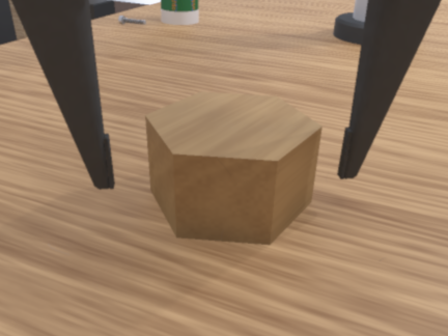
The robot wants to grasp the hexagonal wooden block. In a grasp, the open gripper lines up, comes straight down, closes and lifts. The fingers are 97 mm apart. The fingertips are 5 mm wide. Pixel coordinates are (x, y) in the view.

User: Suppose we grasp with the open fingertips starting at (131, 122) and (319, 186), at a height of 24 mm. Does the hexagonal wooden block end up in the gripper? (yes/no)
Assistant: yes
